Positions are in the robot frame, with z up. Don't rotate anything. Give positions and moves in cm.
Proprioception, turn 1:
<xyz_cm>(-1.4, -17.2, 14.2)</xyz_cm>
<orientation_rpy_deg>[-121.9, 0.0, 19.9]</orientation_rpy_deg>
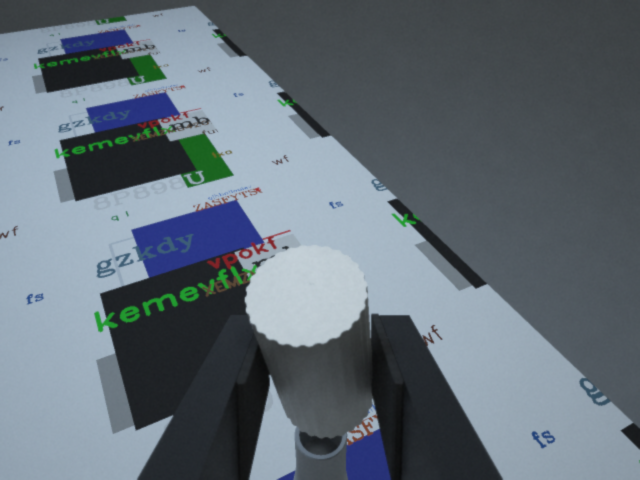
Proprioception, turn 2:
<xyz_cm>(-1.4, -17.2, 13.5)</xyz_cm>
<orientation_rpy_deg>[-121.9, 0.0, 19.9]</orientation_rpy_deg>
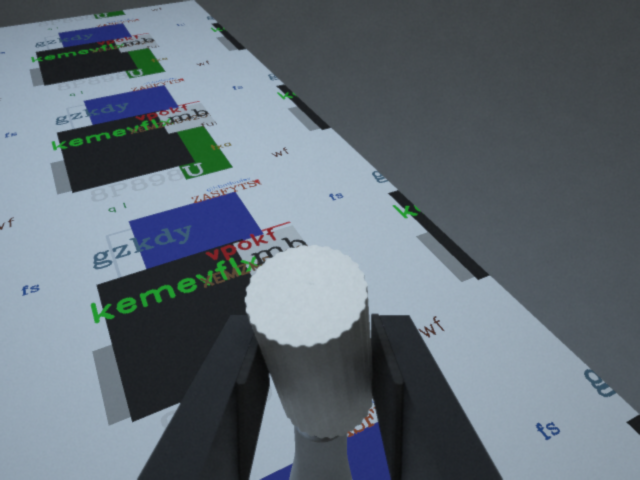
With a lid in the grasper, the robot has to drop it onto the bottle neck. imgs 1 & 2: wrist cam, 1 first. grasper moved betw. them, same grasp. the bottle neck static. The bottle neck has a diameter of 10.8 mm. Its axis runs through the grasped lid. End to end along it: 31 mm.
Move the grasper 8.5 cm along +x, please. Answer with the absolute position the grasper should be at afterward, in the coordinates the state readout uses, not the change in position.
(7.1, -17.2, 13.5)
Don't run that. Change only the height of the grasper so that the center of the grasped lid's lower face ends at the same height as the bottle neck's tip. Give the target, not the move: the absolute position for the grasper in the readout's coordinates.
(-1.4, -17.2, 12.5)
